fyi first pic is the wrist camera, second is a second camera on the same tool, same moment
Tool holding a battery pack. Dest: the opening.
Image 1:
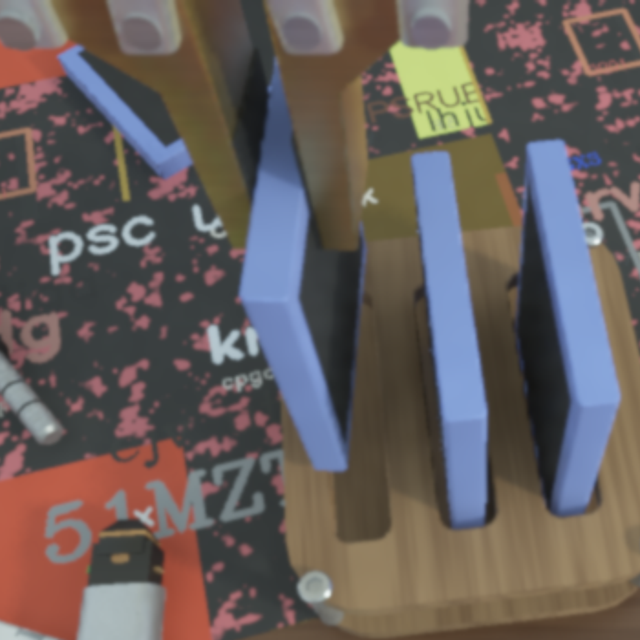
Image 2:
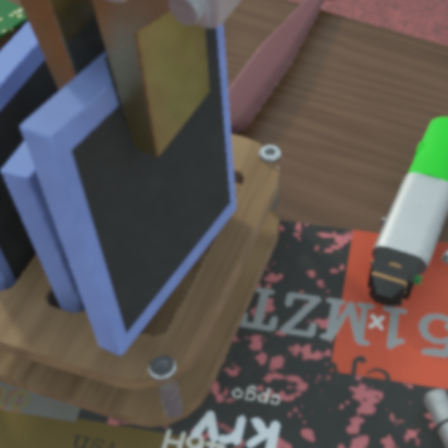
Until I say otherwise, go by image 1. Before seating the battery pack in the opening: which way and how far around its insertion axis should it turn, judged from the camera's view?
counterclockwise 9°
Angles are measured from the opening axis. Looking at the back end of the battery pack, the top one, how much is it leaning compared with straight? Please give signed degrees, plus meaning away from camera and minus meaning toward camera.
-2°
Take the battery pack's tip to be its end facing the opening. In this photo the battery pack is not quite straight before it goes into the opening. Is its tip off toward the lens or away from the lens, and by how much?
Away from the lens, 2°
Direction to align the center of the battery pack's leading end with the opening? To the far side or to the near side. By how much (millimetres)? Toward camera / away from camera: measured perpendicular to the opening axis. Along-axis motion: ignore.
12 mm to the near side
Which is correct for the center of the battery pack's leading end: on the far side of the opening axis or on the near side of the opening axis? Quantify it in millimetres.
12 mm to the far side
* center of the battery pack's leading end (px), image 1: (341, 352)
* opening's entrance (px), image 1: (353, 408)
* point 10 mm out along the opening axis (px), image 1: (347, 385)
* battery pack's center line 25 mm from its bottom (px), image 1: (324, 288)
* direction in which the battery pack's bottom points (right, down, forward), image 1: [-0.01, 0.39, 0.92]
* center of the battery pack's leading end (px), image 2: (172, 271)
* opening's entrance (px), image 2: (188, 243)
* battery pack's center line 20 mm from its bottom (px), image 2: (162, 216)
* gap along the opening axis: 3 mm
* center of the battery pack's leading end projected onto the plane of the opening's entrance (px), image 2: (174, 278)
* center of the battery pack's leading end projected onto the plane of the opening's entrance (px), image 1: (343, 359)
